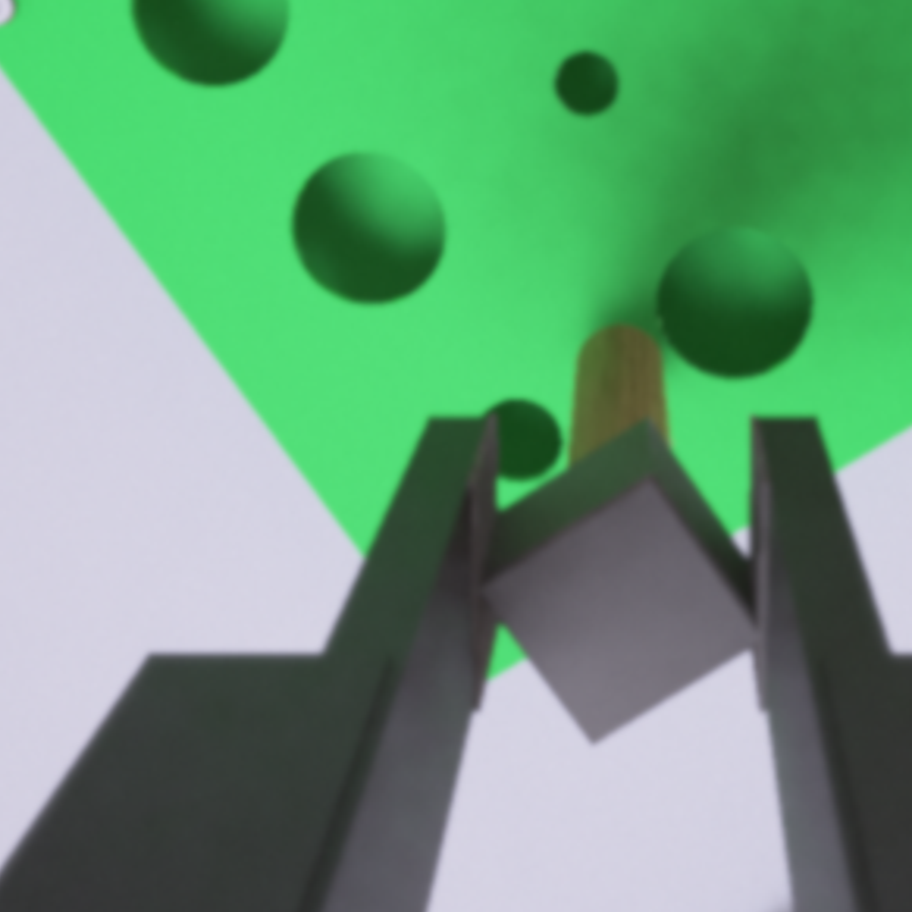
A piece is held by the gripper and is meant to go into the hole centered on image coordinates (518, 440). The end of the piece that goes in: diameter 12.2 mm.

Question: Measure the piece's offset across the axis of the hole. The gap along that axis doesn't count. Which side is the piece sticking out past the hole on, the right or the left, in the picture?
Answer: right
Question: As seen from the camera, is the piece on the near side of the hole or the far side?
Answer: near
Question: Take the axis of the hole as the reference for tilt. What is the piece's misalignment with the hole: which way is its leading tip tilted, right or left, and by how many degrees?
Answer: Left, 4 degrees
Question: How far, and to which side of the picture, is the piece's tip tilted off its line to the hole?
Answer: 4° to the left
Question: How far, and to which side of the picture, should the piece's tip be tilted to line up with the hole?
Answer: 4° to the right
